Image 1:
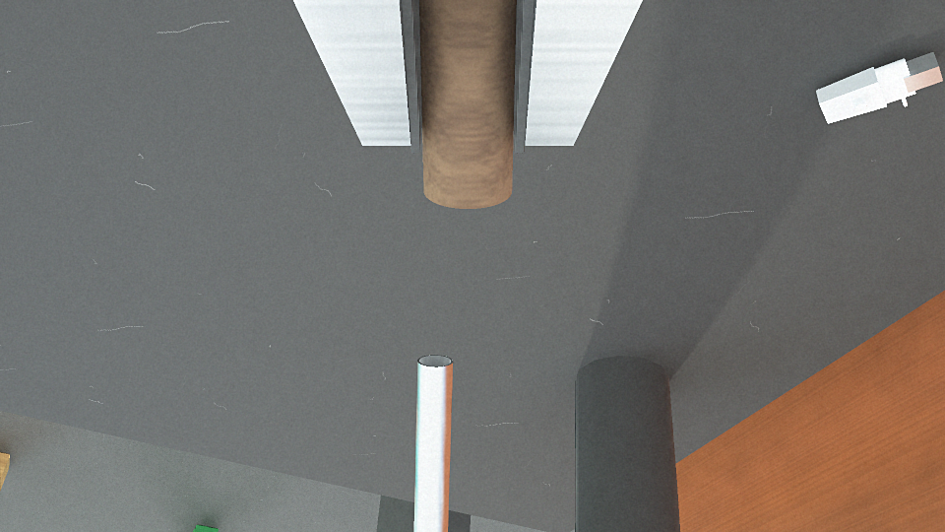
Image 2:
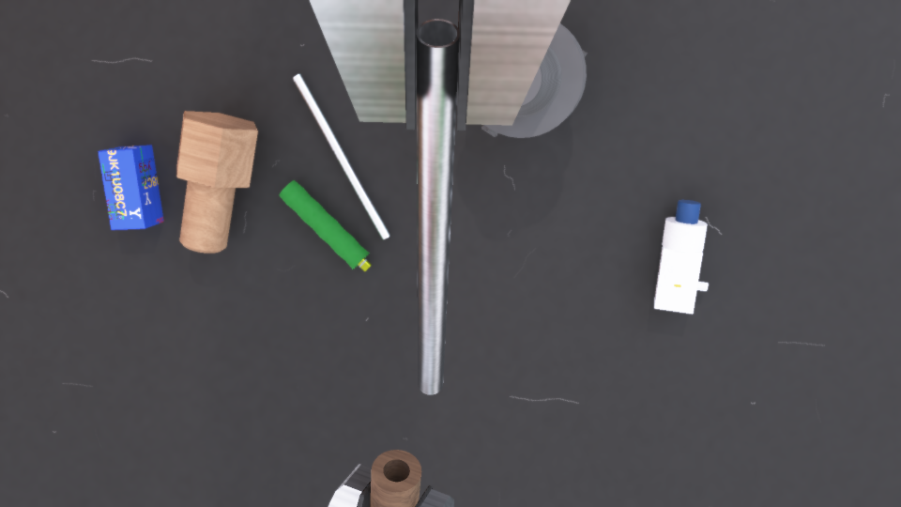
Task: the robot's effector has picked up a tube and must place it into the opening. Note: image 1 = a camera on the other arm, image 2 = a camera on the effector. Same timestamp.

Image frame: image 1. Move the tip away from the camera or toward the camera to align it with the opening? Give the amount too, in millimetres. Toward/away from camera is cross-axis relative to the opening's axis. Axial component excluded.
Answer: toward, 3.8 mm
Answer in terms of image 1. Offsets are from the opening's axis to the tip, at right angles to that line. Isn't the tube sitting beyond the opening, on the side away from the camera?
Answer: Yes
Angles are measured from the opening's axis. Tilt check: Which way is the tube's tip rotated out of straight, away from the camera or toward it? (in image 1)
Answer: The tip is rotated 14° away from the camera.
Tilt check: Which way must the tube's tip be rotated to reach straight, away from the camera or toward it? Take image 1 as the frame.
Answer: The tip must be rotated 14° toward the camera.
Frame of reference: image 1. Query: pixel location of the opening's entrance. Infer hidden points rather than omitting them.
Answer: [467, 190]
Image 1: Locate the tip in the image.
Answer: [435, 360]
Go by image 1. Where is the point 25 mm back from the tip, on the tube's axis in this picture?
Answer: [431, 507]
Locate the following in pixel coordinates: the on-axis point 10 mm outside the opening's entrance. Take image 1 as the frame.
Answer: [467, 256]
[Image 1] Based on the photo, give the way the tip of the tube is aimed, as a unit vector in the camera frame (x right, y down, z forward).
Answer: [0.03, -0.97, -0.25]
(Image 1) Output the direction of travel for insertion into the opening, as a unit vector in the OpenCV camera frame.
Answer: [0.00, -0.88, -0.47]
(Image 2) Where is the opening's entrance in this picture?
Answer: [396, 470]
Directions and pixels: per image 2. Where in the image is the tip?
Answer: [430, 383]
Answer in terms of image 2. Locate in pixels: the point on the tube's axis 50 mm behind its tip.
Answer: [433, 247]
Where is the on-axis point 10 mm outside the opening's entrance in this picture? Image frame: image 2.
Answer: [398, 444]
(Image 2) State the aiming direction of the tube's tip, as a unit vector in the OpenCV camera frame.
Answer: [-0.02, 0.58, 0.81]
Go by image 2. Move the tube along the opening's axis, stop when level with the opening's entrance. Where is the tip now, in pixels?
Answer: [421, 465]
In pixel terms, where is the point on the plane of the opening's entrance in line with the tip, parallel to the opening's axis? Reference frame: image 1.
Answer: [431, 179]
